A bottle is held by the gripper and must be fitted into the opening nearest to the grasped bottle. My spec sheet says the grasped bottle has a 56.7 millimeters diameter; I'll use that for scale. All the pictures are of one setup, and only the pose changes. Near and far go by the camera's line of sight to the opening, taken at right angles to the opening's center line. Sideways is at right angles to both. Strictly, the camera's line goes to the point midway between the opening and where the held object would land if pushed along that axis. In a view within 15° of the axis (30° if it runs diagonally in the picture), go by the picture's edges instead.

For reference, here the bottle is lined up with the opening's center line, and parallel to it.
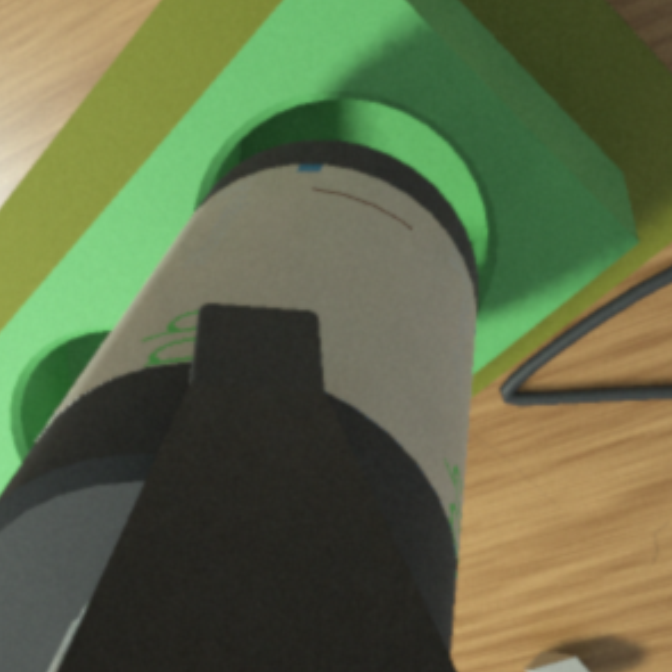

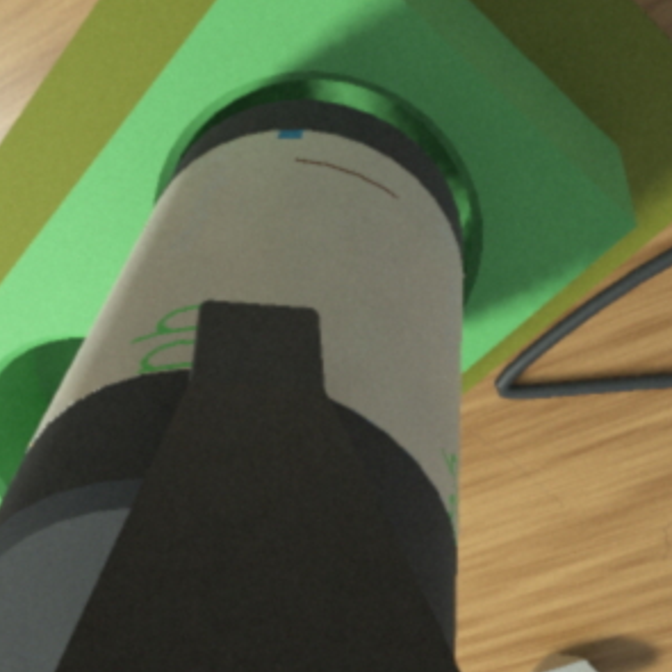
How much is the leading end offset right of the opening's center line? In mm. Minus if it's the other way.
0

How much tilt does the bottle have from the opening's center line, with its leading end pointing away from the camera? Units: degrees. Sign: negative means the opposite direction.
-2.8

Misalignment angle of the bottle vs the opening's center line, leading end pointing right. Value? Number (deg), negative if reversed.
-2.7
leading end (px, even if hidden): (310, 243)
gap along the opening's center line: 2 mm

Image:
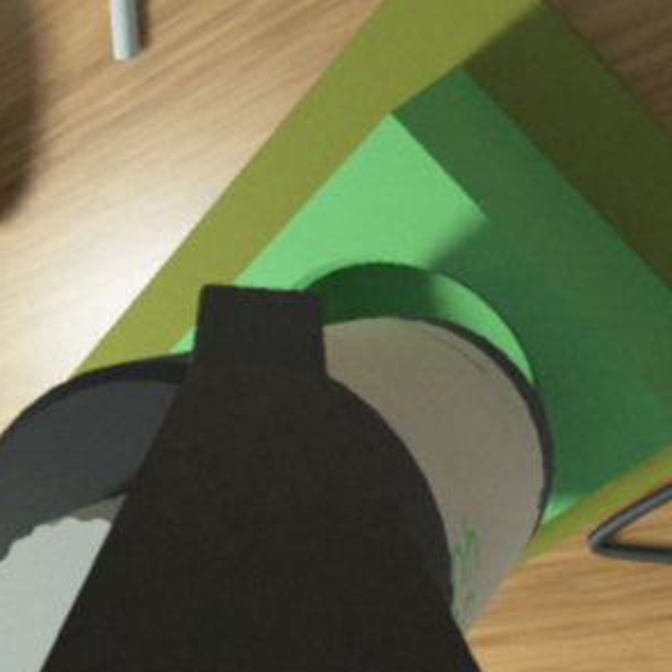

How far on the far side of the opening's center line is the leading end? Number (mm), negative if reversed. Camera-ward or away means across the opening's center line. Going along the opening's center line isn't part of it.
+1

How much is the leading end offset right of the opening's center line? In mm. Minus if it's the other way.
+10

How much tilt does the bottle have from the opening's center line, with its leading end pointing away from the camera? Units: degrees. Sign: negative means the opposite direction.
+19.4
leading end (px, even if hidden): (410, 456)
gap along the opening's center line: 12 mm

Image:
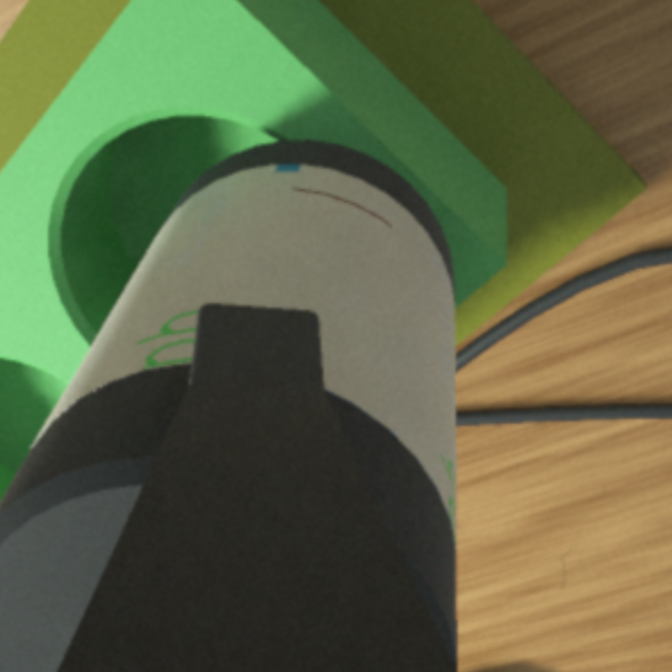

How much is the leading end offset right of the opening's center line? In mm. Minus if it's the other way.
+19

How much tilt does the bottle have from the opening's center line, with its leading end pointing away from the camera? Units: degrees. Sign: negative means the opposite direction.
+0.9

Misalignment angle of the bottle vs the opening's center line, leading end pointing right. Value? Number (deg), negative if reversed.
-2.0
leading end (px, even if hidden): (304, 282)
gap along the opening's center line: 1 mm

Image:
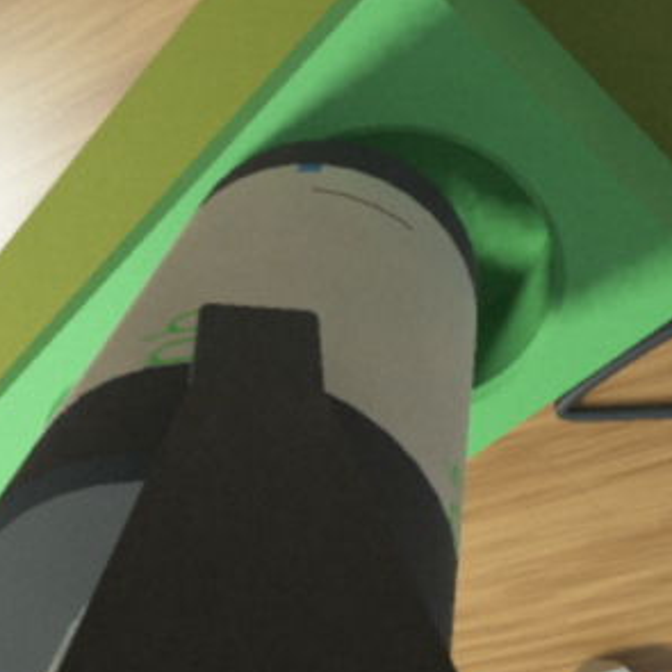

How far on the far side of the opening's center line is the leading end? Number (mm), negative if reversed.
+2

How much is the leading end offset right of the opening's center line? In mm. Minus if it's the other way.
-12

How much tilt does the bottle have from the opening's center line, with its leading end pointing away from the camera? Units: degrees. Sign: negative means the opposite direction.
+4.7
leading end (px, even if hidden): (328, 282)
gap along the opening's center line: 2 mm
